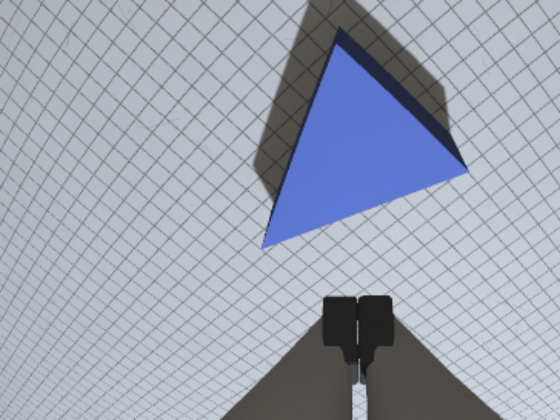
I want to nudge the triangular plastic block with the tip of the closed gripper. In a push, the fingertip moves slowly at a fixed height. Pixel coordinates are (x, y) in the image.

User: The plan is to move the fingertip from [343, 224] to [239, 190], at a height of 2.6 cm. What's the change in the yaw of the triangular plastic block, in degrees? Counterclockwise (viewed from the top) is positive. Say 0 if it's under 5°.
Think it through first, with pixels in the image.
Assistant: In the image, it goes mostly left.
The center of mass is at [353, 141].
The push's line passes below the center of mass.
Pushing left, below the center of mass, turns it clockwise.
Answer: -24
